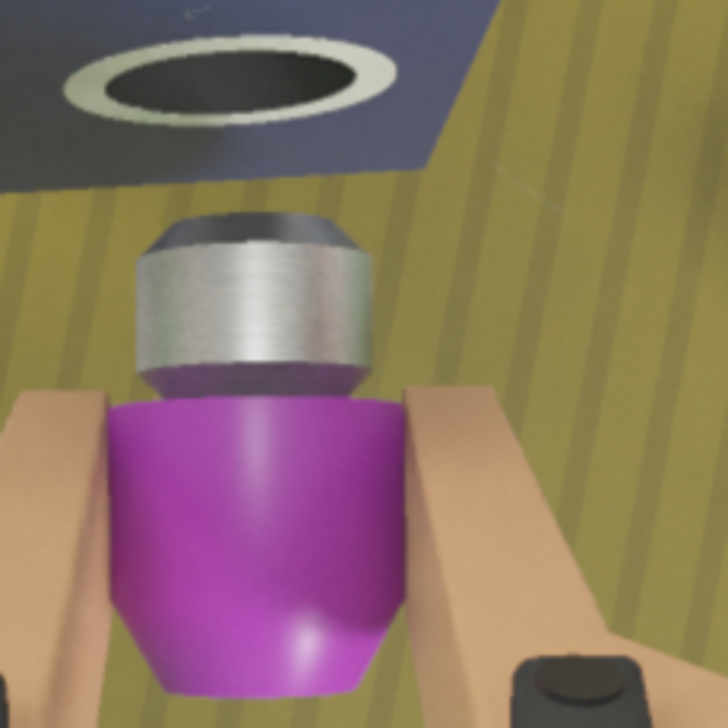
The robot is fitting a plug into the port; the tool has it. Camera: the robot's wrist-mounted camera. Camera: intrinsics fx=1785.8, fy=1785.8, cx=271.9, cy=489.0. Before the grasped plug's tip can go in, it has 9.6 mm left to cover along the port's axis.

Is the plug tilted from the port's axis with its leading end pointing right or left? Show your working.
Leading end at (253, 226)
30 mm back along its center line: (258, 617)
If it were straight, that would be at (276, 616)
The difference has a component of 18.1 px left
At about 13.07 px/mm, that's 18.1 / 13.07 = 1.4 mm
Its rear end leans asin(1.4 / 30) = 3° that way, so its leading end points right
Final answer: right
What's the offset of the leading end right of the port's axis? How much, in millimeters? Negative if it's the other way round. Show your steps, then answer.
Leading end at (253, 226), port at (230, 84)
Gap along the axis ≈ 9.6 mm
Pushed straight in, it lands at (245, 103)
Its miss has a component of 14.0 px right
Scale that way ≈ 13.25 px/mm
Offset = 14.0 / 13.25 = 1.1 mm
Final answer: 1.1
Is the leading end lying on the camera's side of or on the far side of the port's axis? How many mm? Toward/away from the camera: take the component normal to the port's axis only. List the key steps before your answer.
Leading end at (253, 226), port at (230, 84)
Gap along the axis ≈ 9.6 mm
Pushed straight in, it lands at (245, 103)
Its miss has a component of 19.8 px away from the camera
Scale that way ≈ 3.32 px/mm
Offset = 19.8 / 3.32 = 6.0 mm
Final answer: 6.0 mm to the far side
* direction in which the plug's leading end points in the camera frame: [-0.01, -1.00, 0.03]
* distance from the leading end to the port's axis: 6.1 mm
